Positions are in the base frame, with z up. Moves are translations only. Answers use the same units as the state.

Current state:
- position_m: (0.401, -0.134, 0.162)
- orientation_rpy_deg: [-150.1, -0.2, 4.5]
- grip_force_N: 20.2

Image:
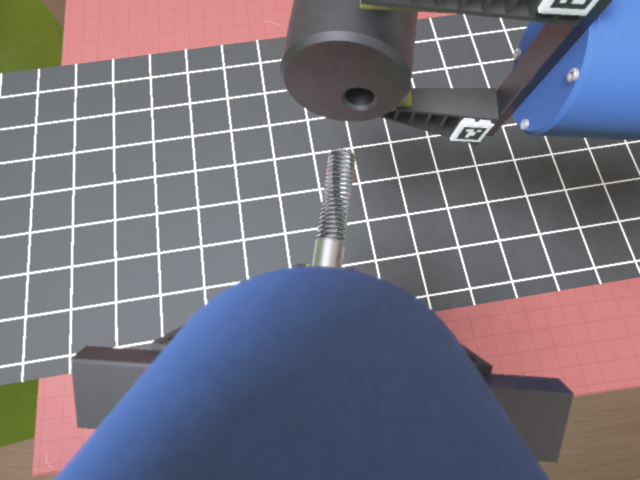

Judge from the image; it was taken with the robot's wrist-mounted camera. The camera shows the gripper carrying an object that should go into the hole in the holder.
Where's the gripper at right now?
(0.401, -0.134, 0.162)

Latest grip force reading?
20.2 N
